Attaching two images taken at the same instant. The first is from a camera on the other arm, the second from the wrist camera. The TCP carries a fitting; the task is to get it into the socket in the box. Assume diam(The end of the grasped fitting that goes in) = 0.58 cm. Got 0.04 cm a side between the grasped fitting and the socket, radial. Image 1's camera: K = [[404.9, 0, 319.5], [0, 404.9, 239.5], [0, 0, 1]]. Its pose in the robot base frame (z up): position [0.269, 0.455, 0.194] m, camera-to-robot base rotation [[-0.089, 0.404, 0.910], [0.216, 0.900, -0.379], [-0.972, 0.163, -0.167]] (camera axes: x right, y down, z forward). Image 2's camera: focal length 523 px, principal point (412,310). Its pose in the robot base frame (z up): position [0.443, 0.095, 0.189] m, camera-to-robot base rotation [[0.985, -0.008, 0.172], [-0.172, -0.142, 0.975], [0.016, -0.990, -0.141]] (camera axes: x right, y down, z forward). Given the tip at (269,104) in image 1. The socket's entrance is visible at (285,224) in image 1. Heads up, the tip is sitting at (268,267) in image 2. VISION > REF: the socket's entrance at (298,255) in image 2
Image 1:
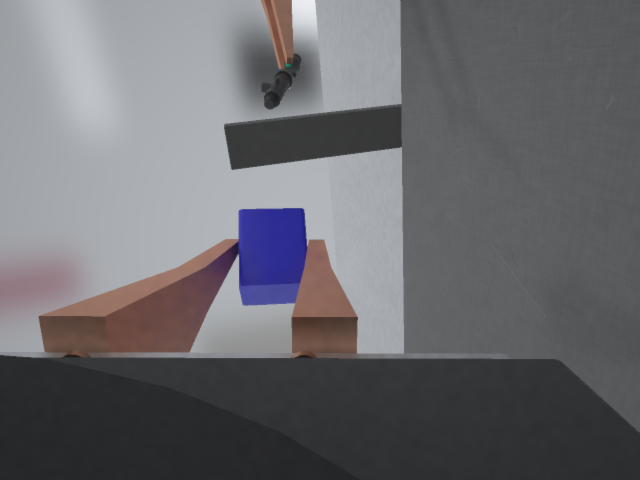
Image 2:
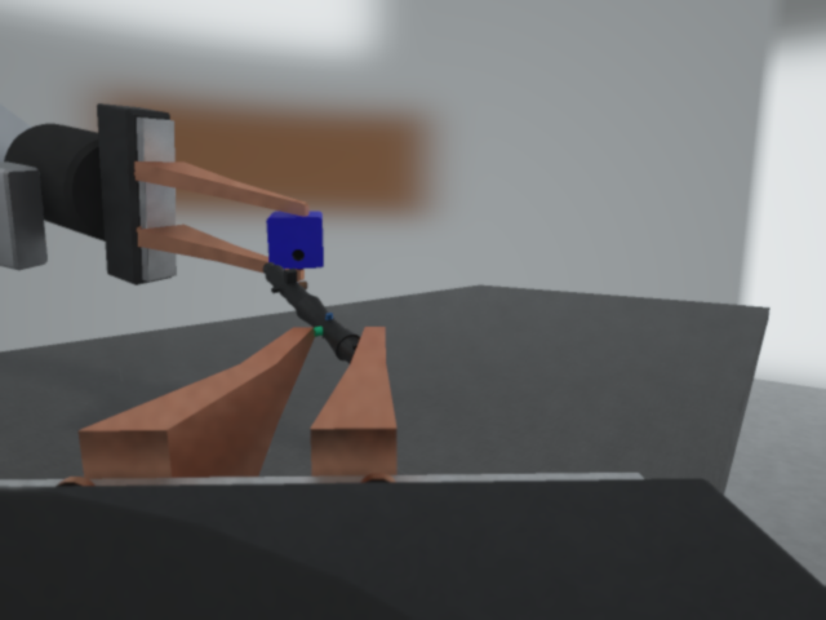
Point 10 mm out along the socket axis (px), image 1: (284,204)
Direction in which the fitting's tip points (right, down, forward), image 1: [-0.11, 0.61, -0.78]
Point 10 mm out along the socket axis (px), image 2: (297,258)
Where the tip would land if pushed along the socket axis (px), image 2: (279,245)
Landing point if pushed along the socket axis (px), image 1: (273,214)

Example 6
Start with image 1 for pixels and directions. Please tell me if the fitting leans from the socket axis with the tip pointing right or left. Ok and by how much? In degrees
12° left

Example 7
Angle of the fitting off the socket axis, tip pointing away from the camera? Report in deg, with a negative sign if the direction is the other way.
-28

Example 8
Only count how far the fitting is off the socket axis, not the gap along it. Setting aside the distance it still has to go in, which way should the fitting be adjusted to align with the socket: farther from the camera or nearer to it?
Farther

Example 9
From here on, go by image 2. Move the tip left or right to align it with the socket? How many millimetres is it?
9 mm right

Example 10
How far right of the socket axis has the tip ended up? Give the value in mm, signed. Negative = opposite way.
-9

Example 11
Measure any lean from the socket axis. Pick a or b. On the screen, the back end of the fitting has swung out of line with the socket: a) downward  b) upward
a

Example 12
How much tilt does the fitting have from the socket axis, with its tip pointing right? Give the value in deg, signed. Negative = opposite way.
-26

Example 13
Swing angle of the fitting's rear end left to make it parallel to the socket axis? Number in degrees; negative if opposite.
26
